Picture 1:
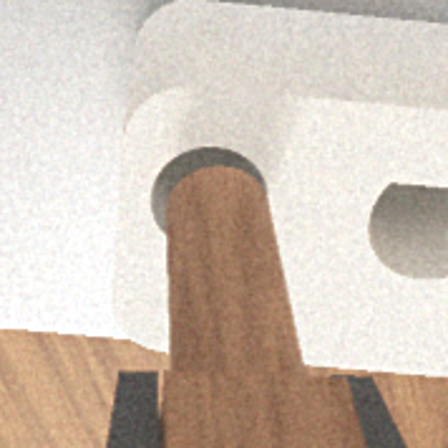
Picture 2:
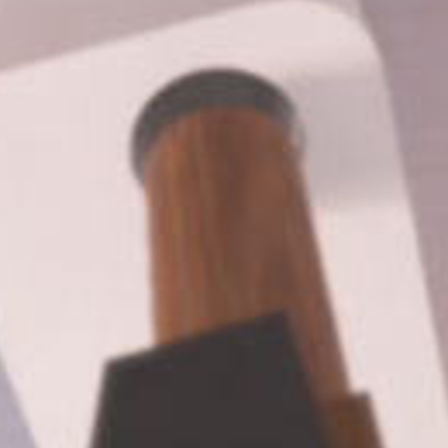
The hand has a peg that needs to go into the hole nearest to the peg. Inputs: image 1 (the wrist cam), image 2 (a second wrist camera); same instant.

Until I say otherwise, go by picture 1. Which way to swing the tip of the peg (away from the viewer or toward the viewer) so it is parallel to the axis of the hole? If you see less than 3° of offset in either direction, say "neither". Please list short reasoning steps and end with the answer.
If it were straight, the peg would be seen about 29° from end-on
It's seen about 29° from end-on
Its back end leans 29 - 29 = 0°
Final answer: neither

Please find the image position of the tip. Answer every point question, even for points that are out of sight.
(217, 214)

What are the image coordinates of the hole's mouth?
(209, 201)

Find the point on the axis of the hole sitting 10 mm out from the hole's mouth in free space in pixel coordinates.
(210, 231)

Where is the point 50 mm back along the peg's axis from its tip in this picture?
(242, 416)

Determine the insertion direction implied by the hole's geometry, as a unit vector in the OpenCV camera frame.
[0.03, -0.58, 0.81]

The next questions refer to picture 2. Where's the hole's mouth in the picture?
(217, 149)

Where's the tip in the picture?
(222, 177)

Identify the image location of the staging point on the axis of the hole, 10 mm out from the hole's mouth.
(222, 191)

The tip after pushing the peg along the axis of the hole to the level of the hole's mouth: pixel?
(220, 159)

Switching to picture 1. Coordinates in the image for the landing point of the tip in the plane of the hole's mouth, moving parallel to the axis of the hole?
(216, 201)

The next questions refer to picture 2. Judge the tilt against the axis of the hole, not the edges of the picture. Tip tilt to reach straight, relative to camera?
2° away from the camera.

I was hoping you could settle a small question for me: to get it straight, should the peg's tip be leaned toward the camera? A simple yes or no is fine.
No
